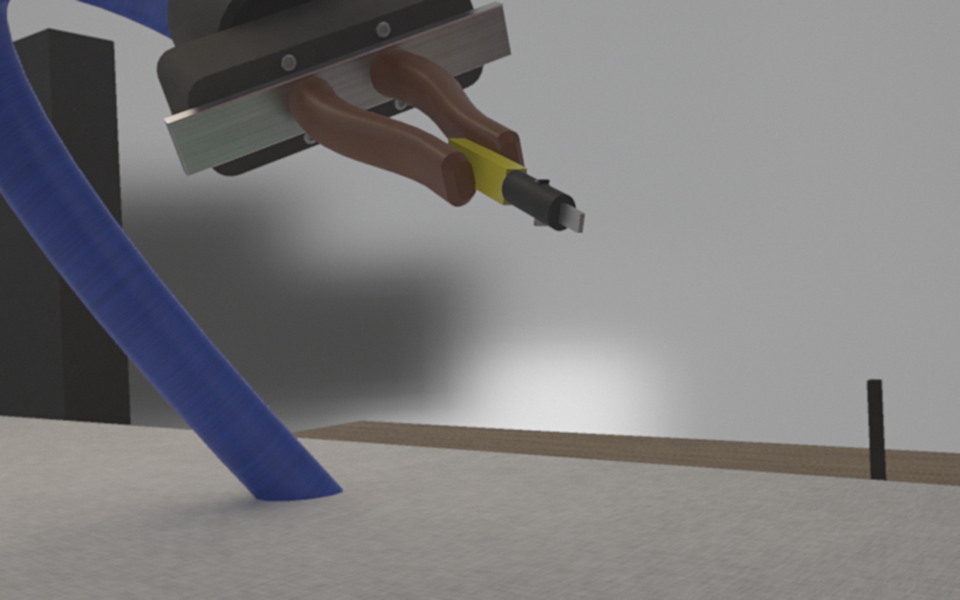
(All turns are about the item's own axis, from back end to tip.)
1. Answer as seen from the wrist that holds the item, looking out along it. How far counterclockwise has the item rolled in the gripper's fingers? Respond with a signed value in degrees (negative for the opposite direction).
20
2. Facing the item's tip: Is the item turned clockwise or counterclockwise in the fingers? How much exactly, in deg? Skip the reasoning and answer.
Clockwise, 20°
